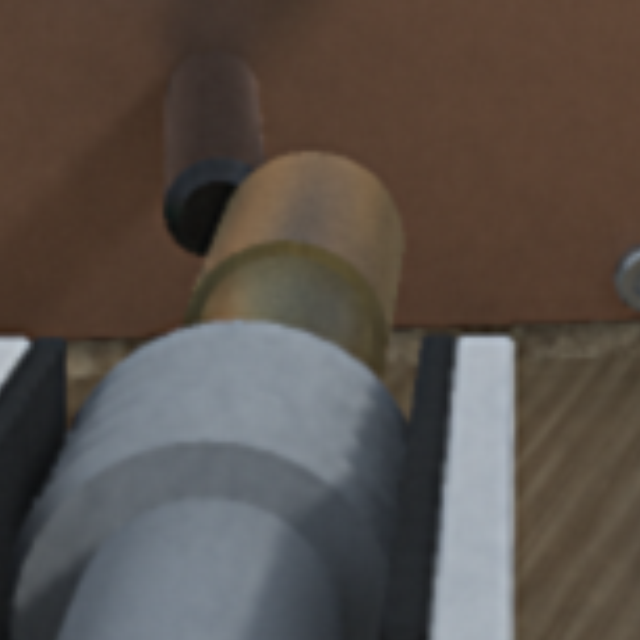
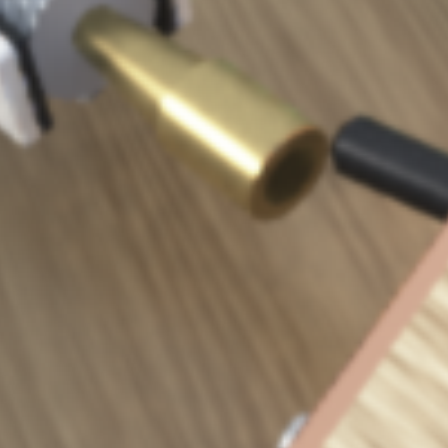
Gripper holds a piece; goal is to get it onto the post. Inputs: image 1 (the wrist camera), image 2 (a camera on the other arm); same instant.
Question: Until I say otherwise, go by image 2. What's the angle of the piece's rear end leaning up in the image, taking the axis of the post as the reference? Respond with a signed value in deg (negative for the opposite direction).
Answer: 10

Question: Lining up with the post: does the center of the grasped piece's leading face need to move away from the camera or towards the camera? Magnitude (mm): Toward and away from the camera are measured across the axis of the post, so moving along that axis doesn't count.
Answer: 2.9 mm away

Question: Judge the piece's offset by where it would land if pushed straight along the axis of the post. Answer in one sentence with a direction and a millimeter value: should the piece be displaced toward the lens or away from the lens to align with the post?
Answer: It should be displaced 2.9 mm away from the lens.

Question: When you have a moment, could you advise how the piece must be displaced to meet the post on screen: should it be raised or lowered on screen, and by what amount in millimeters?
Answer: Raised, 7.2 mm

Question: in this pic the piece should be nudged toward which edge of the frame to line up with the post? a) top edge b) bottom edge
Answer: a

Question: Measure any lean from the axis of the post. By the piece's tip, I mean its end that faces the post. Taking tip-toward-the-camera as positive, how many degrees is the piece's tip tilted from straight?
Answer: 3 degrees

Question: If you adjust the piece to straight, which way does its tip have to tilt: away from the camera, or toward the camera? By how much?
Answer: Away from the camera, 3 degrees
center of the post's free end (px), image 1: (217, 215)
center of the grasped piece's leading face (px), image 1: (312, 240)
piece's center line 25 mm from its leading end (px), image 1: (272, 389)
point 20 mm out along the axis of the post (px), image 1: (222, 333)
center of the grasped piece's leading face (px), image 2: (290, 175)
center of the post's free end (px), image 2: (343, 141)
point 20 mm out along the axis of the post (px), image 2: (223, 86)
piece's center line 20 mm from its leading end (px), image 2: (187, 99)
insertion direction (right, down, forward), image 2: [0.86, 0.41, -0.30]
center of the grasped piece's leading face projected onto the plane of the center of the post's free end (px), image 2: (312, 185)
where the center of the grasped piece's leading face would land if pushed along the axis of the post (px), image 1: (309, 222)
